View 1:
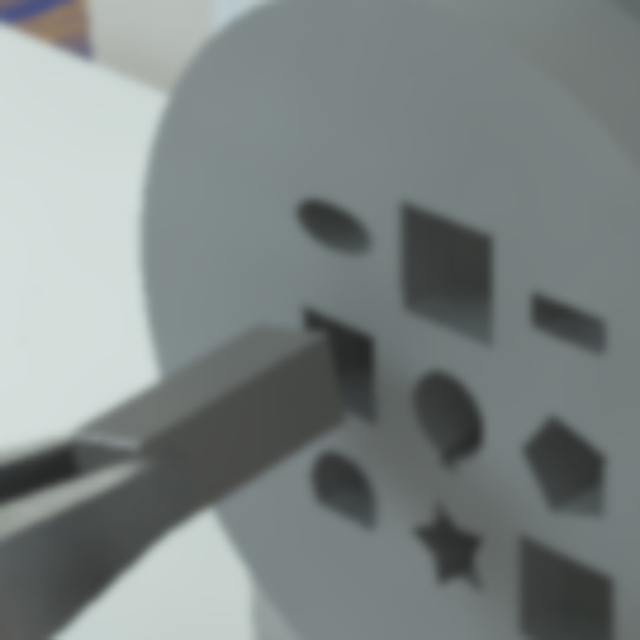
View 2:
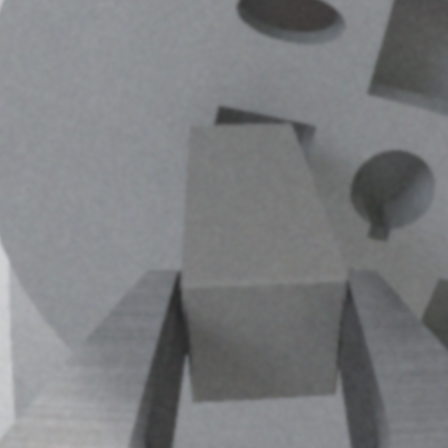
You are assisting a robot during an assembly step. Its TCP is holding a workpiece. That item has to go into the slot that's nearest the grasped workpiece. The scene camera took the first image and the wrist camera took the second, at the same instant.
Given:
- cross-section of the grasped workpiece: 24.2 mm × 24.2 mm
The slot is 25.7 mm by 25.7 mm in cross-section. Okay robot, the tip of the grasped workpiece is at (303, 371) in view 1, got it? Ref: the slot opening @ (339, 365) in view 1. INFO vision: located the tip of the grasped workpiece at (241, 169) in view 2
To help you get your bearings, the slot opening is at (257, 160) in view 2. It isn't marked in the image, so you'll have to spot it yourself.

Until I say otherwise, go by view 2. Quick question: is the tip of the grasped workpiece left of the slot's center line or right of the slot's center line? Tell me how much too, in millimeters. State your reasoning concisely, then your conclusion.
Leading end at (241, 169), slot at (257, 160)
Gap along the axis ≈ 8.9 mm
Pushed straight in, it lands at (242, 156)
Its miss has a component of 14.8 px left
Scale that way ≈ 3.83 px/mm
Offset = 14.8 / 3.83 = 3.9 mm
=> left, 3.9 mm

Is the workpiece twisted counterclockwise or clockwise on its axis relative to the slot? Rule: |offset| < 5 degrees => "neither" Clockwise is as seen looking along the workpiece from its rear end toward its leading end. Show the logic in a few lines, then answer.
Across its leading end, its midline runs from (195, 171) to (287, 168)
Matched to the slot, that would run from (195, 162) to (285, 177)
So it's rolled about 12° counterclockwise
=> counterclockwise

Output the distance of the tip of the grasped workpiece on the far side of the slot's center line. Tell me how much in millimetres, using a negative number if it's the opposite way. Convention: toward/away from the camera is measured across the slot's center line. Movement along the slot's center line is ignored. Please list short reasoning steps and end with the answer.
View 2: leading end at (241, 169), slot at (257, 160)
View 1: leading end at (303, 371), slot at (339, 365)
Let g be the gap along the axis, d the offset away from view 2's camera, and s the offset to the right in view 2
s ≈ -3.9 mm
In view 2 it looks 2.2 mm out along the axis: 0.37 g + 0.93 d + 0.03 s = 2.2
In view 1 it looks 8.8 mm out along the axis: 0.8 g + 0.29 d - 0.53 s = 8.8
Solving: g = 8.8 mm, d = -1.0 mm
=> -1.0

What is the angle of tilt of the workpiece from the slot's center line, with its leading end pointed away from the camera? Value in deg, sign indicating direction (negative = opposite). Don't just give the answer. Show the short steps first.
Leading end at (241, 169)
50 mm back along its center line: (256, 280)
If it were straight, that would be at (232, 277)
The difference has a component of 3.2 px away from the camera
At about 4.75 px/mm, that's 3.2 / 4.75 = 0.7 mm
Its rear end leans asin(0.7 / 50) = 1° that way, so its leading end points towards the camera
=> -1

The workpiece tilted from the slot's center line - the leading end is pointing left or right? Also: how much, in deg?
left, 5 degrees

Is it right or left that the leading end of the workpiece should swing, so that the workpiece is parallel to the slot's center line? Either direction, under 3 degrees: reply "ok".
right
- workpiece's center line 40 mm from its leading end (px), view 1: (195, 436)
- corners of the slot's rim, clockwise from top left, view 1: (301, 304), (373, 336), (376, 425), (305, 392)
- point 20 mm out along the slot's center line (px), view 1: (282, 394)
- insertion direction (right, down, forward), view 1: [0.72, -0.35, 0.60]
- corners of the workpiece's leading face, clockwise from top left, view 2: (193, 128), (288, 125), (286, 208), (197, 212)
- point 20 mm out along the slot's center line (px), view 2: (256, 192)
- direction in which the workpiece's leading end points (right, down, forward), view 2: [-0.08, -0.55, 0.83]
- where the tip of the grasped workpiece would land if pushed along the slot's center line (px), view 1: (328, 359)
